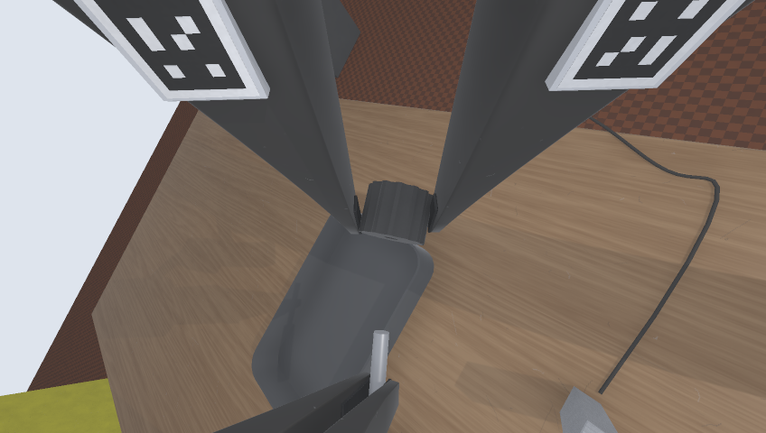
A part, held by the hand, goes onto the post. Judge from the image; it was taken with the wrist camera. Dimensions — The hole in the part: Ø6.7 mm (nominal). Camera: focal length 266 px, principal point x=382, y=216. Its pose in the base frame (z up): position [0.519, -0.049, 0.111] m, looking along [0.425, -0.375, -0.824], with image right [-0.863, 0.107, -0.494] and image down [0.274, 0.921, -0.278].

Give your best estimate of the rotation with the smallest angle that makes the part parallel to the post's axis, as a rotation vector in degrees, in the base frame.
[-3, 2, 7]
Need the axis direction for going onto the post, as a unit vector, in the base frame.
[0.27, 0.96, -0.10]
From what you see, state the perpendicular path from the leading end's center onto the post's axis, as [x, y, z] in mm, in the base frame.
[-2.1, 1.3, 6.3]
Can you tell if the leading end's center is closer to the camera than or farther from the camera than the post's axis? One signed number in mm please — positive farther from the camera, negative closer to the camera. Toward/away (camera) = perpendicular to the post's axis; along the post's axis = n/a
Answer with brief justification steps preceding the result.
Leading end at x=391, y=238, post at x=381, y=332
Gap along the axis ≈ 39.7 mm
Pushed straight on, it lands at x=384, y=328
Its miss has a component of 4.1 px farther from the camera
Scale that way ≈ 0.61 px/mm
Offset = 4.1 / 0.61 = 6.7 mm
Answer: 6.7
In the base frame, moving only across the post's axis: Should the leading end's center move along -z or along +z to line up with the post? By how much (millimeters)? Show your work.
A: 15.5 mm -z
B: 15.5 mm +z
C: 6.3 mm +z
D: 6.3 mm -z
Move right ≈ -1.1 mm, along [-0.85, 0.19, -0.49]
Move farther from the camera ≈ -6.6 mm, along [0.45, -0.22, -0.87]
z: -1.1 × -0.49 + -6.6 × -0.87 = 6.3 mm
Answer: C
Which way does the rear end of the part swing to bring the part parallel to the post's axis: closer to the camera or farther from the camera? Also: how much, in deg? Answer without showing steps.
1 degree farther
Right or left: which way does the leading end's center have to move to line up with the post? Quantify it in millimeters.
1.1 mm left
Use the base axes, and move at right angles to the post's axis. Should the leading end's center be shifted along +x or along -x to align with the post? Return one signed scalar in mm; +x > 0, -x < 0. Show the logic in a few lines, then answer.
Move right ≈ -1.1 mm, along [-0.85, 0.19, -0.49]
Move farther from the camera ≈ -6.6 mm, along [0.45, -0.22, -0.87]
x: -1.1 × -0.85 + -6.6 × 0.45 = -2.0 mm
Answer: -2.0
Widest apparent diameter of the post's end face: 15 px
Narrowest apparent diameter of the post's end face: 4 px
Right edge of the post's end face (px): x=389, y=332
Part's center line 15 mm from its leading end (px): x=397, y=207
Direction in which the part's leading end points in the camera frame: [-0.21, 0.97, -0.14]
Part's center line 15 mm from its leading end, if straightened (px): x=393, y=206
